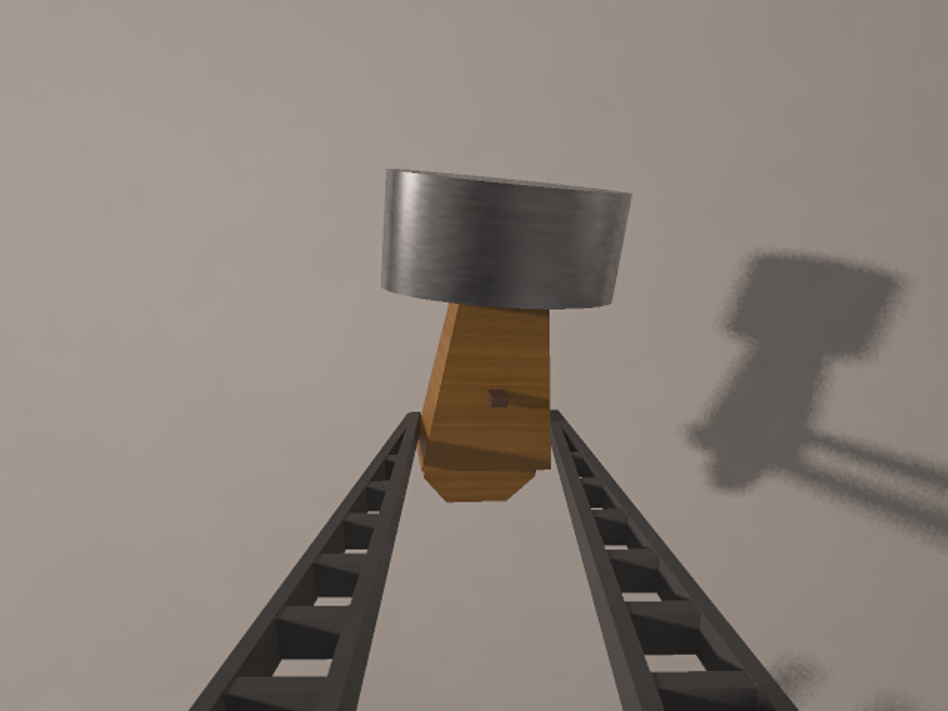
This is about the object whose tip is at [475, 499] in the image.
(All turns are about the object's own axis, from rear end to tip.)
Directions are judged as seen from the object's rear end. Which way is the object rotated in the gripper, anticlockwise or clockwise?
anticlockwise

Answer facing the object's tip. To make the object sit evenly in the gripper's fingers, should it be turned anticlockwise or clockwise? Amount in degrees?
11.4 deg anticlockwise

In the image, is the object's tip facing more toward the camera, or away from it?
away
